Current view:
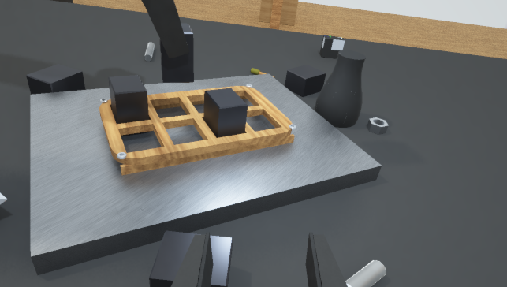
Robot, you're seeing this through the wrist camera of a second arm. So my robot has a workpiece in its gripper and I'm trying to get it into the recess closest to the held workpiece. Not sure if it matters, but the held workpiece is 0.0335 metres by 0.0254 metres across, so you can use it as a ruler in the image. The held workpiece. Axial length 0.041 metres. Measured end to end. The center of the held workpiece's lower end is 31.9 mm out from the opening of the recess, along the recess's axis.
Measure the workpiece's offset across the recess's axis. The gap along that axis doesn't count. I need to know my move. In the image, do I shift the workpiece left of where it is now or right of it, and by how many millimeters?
Left of it, 7 mm
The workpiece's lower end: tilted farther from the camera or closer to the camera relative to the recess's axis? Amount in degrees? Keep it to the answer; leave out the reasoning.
closer, 3.3°
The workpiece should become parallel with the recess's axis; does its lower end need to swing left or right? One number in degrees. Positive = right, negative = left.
-1.2
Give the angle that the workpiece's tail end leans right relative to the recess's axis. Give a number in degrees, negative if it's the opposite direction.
-1.2
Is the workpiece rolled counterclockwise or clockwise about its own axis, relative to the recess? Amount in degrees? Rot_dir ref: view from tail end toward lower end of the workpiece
clockwise, 12.4°
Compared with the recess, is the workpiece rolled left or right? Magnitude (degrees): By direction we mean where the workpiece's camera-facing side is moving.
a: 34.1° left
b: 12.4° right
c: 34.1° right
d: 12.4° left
d
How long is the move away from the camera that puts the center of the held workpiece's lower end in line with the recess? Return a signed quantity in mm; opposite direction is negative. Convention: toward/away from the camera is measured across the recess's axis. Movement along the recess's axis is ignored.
3
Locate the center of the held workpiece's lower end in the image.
(177, 76)
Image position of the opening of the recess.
(169, 107)
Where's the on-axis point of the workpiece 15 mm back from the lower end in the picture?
(176, 59)
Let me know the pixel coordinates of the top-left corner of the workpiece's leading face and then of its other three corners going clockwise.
(162, 70), (188, 70), (192, 82), (163, 82)
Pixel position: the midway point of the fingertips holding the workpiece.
(177, 46)
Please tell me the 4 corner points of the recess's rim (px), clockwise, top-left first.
(149, 100), (179, 97), (190, 114), (159, 118)
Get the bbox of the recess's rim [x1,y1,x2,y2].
[149, 97, 190, 118]
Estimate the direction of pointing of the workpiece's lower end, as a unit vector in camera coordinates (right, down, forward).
[-0.08, 0.85, 0.51]
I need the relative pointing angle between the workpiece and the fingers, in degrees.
18.9°
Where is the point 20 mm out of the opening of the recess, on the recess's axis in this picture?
(169, 87)
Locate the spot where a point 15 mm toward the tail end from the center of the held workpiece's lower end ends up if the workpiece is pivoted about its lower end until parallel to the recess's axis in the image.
(176, 59)
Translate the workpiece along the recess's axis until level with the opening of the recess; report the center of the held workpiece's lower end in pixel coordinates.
(177, 108)
